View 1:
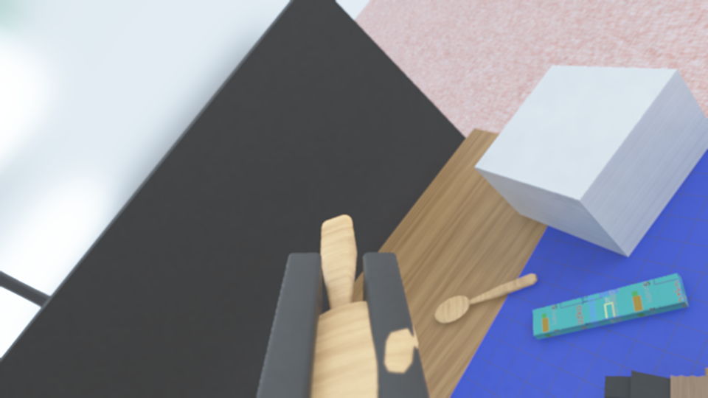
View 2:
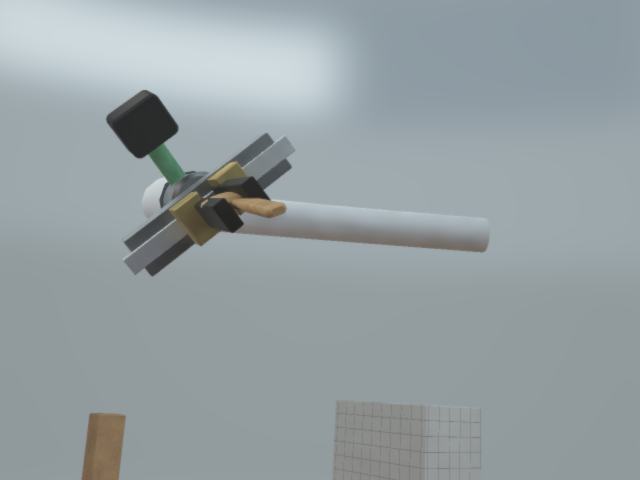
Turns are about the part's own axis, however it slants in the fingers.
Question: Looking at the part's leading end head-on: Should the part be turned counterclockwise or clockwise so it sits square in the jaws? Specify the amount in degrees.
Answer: 20 deg counterclockwise
